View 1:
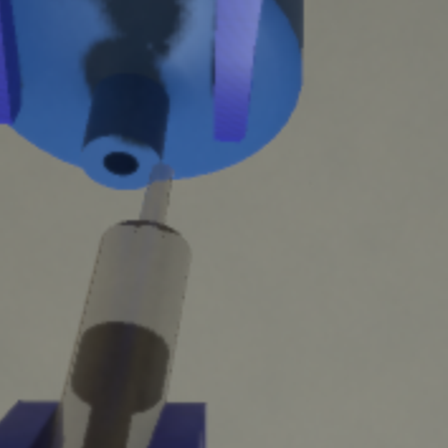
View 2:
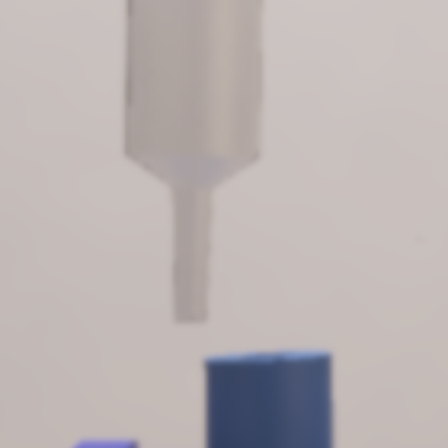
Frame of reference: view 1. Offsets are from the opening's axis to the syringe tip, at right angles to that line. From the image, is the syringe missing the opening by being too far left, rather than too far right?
No

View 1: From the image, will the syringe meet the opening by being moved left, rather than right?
Yes

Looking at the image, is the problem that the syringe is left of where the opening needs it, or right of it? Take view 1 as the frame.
It's right of it.

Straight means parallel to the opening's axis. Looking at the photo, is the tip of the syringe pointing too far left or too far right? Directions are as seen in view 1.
It's pointing too far right.

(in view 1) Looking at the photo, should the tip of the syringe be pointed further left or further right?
It should be pointed further left.

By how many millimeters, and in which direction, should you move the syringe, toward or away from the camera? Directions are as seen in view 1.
4 mm away from the camera

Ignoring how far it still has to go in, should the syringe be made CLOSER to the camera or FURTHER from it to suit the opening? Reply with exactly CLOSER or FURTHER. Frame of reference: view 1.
FURTHER

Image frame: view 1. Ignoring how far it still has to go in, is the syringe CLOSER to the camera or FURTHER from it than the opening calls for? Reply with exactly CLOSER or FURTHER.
CLOSER

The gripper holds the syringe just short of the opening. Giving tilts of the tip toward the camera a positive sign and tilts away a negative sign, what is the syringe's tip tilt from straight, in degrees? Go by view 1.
-2°
